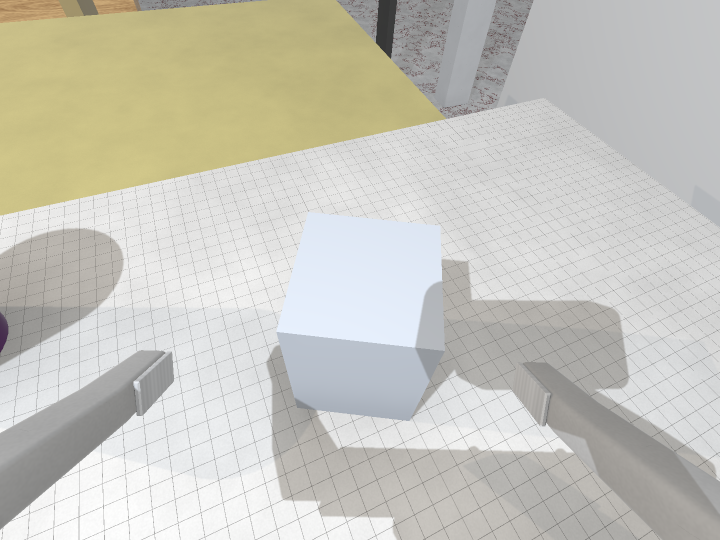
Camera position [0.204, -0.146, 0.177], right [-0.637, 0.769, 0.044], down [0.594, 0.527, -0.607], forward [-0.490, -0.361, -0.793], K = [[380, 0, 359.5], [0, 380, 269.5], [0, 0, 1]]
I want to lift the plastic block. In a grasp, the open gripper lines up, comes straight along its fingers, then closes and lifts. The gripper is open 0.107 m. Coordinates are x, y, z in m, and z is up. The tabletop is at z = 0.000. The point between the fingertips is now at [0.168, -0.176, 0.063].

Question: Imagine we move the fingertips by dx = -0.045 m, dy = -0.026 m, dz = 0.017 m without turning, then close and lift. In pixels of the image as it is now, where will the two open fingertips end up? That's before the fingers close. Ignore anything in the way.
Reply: [223, 212] and [518, 224]

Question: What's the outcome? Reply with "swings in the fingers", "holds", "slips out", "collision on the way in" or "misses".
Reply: misses
